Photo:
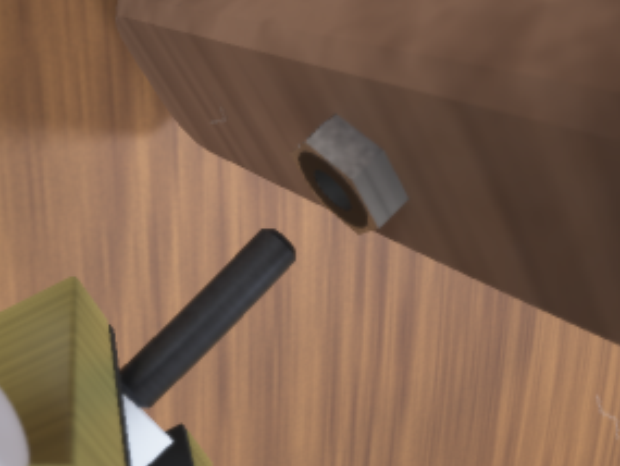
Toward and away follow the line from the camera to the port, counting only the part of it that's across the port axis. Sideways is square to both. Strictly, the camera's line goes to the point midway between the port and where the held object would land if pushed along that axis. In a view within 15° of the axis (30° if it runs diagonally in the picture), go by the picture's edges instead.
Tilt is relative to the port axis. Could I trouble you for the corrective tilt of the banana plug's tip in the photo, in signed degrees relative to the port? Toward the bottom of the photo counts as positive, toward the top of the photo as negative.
+6°
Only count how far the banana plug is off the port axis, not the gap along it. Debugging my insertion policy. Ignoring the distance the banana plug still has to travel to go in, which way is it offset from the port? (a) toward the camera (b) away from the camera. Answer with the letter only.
b
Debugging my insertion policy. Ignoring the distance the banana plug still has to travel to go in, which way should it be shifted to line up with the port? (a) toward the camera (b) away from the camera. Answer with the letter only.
a
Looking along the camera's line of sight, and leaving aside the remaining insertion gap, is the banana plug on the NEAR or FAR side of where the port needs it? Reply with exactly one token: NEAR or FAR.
FAR
